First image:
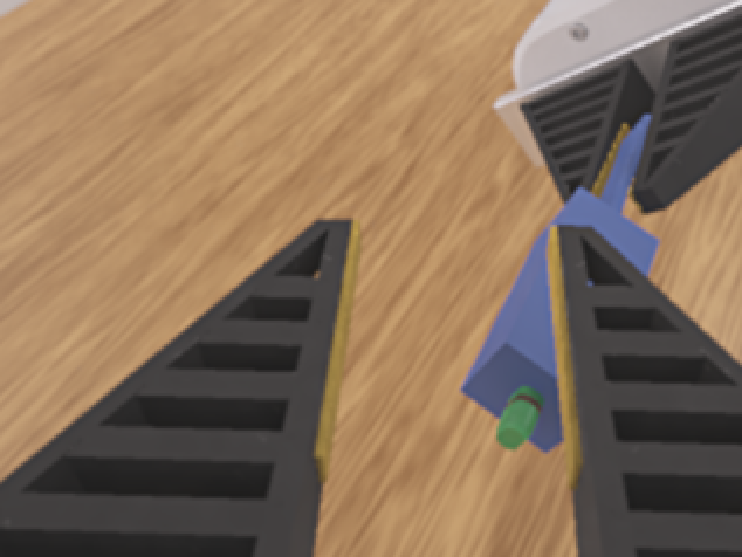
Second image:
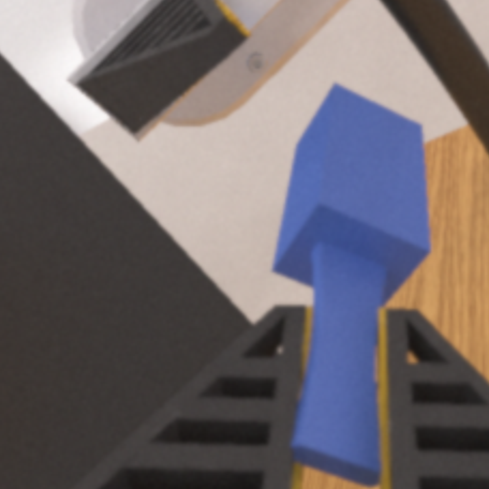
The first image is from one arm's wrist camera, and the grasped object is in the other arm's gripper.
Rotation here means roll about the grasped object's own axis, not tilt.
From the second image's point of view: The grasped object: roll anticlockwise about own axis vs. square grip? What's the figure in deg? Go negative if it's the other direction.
-27

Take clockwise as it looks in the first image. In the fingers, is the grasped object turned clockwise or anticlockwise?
Anticlockwise

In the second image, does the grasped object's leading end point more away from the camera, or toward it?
Away

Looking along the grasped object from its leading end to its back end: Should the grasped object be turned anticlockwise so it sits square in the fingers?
No

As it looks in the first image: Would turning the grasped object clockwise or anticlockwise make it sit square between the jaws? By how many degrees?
Clockwise, 27 degrees

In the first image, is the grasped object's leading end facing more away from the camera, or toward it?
Toward
